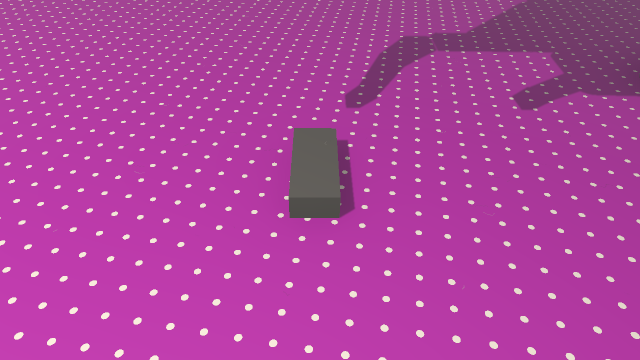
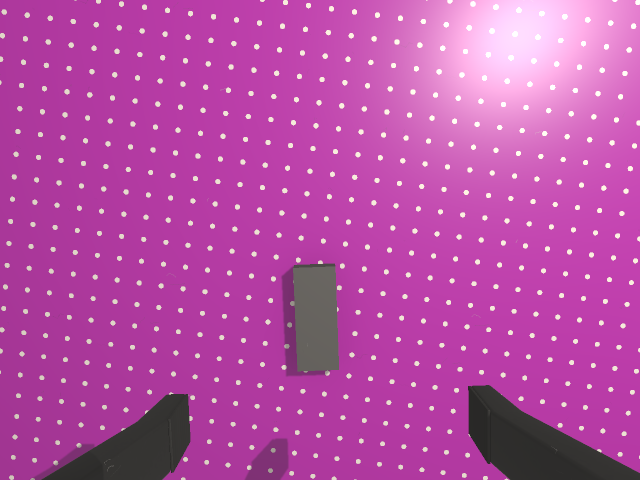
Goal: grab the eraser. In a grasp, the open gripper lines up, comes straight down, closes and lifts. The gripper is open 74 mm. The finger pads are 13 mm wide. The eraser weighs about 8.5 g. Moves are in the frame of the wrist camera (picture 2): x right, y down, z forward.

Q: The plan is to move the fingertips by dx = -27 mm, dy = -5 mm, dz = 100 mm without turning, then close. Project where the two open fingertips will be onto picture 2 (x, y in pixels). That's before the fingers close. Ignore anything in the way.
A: (190, 328) and (344, 323)

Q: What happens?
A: It's held firmly, and lifts cleanly.

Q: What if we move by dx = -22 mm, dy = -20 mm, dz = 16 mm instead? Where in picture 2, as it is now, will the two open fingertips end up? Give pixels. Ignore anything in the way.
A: (132, 330) and (378, 322)

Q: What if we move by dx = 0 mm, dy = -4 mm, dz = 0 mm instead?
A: (188, 401) and (467, 393)
